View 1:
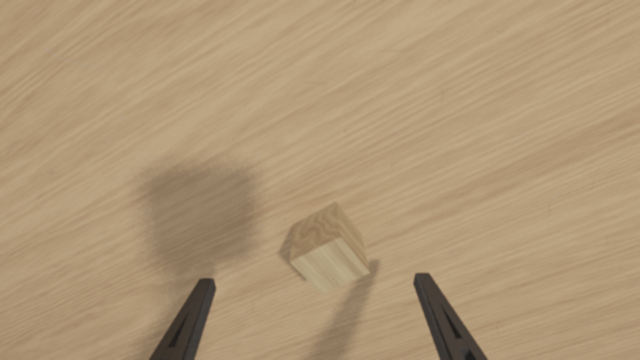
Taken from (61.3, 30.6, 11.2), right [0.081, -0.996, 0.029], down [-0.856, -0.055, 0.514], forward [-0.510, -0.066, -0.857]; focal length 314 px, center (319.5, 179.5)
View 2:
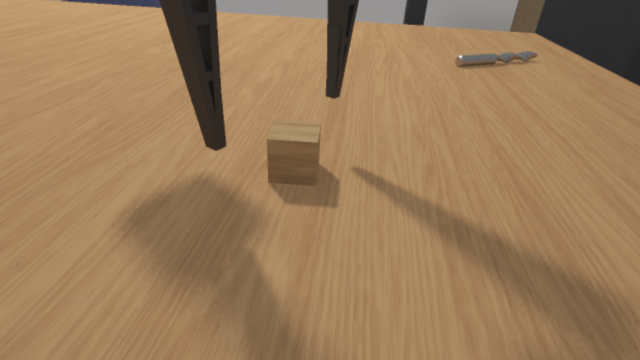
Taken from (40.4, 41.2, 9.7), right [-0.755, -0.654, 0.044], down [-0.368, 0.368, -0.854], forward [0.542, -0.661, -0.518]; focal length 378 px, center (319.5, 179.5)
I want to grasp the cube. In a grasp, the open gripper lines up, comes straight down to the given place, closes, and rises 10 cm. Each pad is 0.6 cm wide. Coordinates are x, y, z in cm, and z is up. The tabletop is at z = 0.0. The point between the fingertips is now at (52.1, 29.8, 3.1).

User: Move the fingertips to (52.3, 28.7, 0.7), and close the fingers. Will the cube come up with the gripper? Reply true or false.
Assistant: true

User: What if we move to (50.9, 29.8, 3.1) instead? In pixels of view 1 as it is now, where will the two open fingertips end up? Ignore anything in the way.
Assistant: (218, 304) and (406, 298)

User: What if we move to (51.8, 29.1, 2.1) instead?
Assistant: (241, 269) and (422, 264)
